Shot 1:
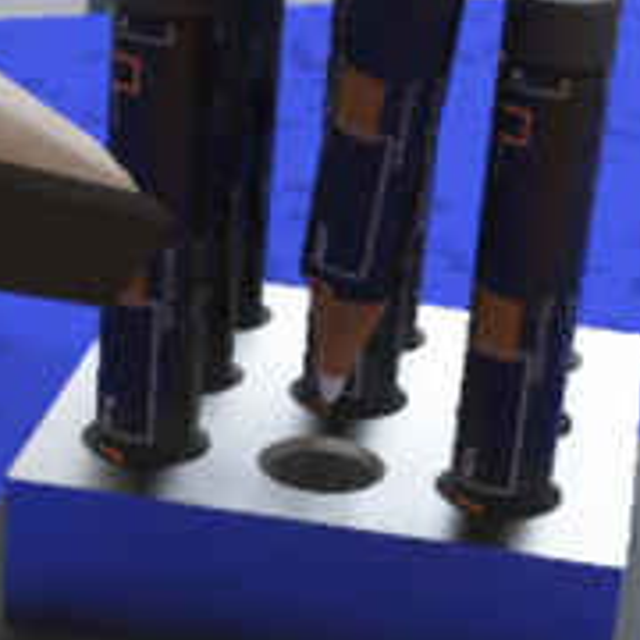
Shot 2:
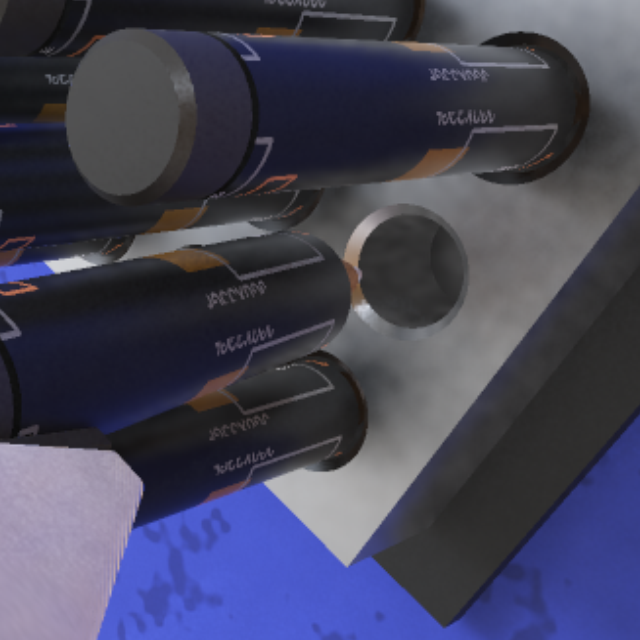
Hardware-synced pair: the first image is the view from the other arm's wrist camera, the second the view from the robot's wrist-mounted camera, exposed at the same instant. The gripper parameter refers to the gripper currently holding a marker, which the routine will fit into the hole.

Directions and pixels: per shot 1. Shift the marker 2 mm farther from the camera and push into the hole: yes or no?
No. That move goes the wrong way. Tilt the marker's tail end 5.0 degrees left and 9.4 degrees farther from the camera, pivoting on its leading end. Move the marker 2 mm closer to the camera. Then push it straight in.
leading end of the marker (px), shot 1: x=327, y=400
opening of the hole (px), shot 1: x=321, y=464
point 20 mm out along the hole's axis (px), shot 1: x=333, y=335
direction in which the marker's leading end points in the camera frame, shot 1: [-0.19, 0.79, 0.59]
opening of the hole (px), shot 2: x=403, y=272
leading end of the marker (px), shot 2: x=356, y=273
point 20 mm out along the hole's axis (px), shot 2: x=319, y=289
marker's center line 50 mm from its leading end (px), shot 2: x=166, y=329
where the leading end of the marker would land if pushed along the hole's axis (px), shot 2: x=393, y=267
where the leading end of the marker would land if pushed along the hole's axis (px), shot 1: x=322, y=459

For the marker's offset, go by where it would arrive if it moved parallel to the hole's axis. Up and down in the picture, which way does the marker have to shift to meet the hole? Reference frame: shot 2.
Down

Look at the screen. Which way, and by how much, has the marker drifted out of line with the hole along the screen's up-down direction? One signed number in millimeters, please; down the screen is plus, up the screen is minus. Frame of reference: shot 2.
-1 mm
